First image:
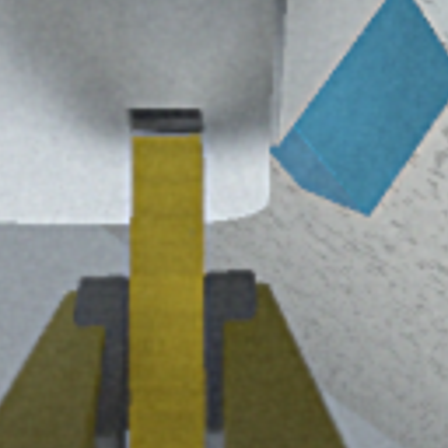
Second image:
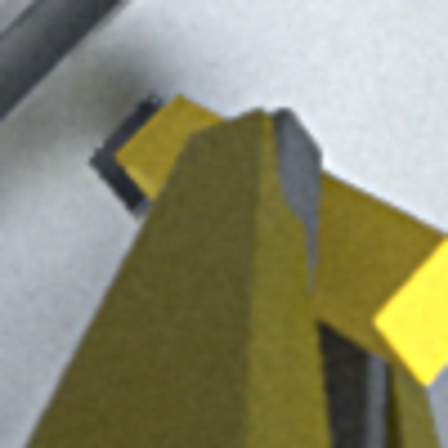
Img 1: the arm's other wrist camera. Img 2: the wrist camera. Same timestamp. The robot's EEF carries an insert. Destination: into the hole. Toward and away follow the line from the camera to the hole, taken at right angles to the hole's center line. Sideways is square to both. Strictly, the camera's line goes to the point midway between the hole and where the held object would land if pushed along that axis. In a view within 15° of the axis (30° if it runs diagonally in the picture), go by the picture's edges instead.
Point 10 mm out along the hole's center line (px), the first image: (164, 200)
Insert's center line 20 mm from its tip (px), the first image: (169, 307)
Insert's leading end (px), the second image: (170, 154)
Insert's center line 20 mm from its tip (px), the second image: (289, 225)
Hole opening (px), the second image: (145, 157)
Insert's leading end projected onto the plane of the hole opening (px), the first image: (168, 124)
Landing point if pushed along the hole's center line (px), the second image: (153, 145)
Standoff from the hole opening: 0.0030 m
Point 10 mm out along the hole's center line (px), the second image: (203, 188)
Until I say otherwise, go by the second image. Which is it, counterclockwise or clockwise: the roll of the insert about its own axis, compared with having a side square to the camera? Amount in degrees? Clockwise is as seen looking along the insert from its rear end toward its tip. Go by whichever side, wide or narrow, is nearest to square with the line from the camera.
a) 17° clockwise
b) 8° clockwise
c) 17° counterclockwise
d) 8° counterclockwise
a
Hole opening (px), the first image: (165, 120)
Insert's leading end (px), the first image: (168, 147)
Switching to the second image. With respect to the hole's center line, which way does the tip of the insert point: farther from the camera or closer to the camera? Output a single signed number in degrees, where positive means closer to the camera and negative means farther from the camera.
-1
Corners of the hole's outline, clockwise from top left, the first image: (126, 110), (198, 109), (201, 131), (133, 132)
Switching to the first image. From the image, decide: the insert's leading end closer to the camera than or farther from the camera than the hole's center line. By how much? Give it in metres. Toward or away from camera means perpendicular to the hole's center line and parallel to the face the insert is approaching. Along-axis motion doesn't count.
0.0013 m farther
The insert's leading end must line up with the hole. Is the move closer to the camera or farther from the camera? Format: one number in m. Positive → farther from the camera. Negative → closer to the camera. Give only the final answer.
-0.0013
